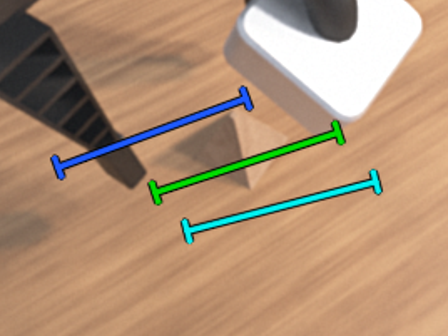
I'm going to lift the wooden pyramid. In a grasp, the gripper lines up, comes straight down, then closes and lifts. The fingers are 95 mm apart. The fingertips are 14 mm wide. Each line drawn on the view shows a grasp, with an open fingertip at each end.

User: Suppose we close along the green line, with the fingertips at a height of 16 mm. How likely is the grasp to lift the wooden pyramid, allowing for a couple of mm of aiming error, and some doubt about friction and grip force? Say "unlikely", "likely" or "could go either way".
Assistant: unlikely
